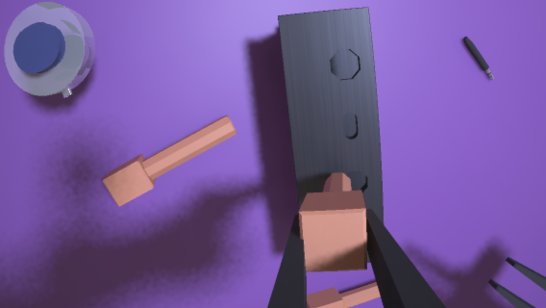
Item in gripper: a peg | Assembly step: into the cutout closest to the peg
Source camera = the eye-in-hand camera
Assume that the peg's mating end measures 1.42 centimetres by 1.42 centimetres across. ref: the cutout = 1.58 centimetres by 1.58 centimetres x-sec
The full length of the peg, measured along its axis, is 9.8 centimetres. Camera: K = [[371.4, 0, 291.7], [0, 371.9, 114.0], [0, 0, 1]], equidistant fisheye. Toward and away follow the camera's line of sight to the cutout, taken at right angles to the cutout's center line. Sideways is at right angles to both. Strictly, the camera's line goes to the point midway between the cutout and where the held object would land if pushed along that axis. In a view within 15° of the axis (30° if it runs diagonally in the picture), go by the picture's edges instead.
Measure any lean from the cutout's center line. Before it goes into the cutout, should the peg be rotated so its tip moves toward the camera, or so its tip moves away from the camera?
It should be rotated so its tip moves toward the camera.
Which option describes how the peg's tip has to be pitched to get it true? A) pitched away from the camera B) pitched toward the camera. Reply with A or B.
B
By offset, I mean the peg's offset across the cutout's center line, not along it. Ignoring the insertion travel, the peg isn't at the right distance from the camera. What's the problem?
It's too close to the camera.
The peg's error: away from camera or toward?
Toward the camera.
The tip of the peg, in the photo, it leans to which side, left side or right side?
right
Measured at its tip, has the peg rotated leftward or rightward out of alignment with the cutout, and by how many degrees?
Rightward, 3°
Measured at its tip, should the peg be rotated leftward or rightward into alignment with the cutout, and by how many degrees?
Leftward, 3°
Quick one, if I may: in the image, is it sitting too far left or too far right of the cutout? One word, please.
left
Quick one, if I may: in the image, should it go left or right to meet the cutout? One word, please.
right
